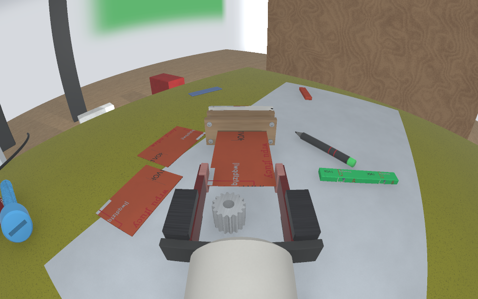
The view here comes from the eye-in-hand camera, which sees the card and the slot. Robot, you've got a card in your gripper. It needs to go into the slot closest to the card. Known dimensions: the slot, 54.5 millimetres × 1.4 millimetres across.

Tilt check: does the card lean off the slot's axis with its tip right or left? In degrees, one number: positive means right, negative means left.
0
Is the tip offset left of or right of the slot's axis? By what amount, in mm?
0 mm
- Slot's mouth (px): [242, 131]
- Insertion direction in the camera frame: [0.01, -0.56, 0.83]
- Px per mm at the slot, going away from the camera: 0.8
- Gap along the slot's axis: 1 mm
